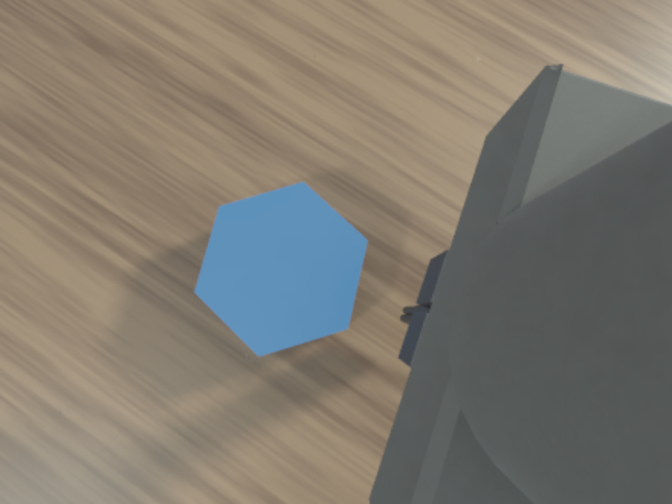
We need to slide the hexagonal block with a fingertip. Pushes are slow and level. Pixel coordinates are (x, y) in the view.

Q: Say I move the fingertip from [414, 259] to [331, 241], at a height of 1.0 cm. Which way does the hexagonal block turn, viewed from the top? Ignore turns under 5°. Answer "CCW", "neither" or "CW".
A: CCW

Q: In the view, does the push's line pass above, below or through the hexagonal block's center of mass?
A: Above it

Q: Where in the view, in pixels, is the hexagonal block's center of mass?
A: [286, 269]
